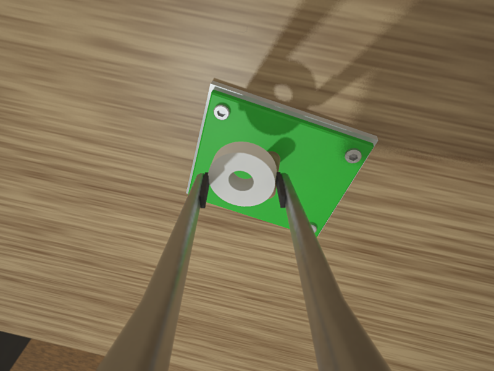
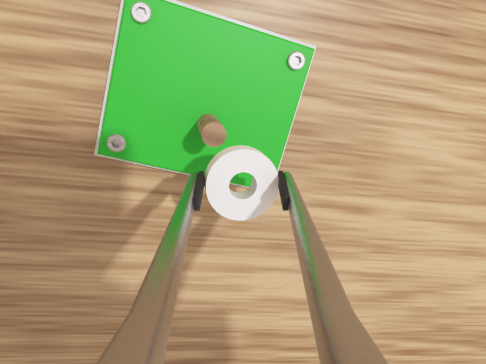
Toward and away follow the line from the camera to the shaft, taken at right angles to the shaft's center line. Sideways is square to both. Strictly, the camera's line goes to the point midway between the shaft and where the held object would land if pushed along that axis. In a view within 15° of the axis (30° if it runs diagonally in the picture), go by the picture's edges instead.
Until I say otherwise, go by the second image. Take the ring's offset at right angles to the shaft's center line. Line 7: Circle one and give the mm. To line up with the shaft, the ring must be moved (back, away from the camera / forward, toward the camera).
Forward, toward the camera, 14 mm
